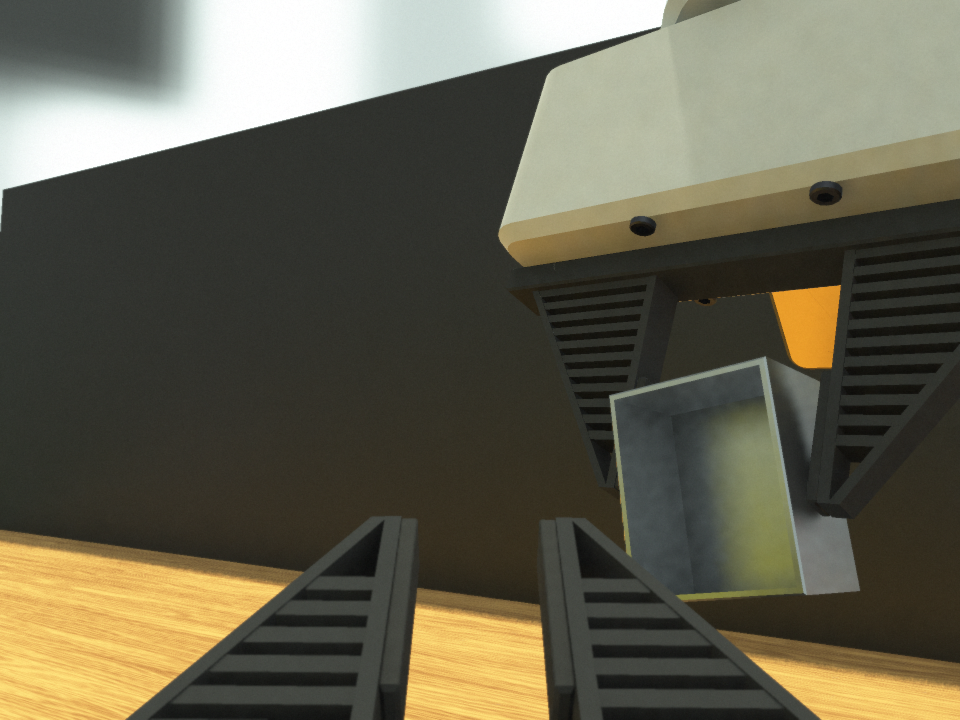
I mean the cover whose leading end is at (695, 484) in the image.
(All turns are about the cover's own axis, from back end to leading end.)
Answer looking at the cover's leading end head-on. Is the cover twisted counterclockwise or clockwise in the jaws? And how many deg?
counterclockwise, 11°
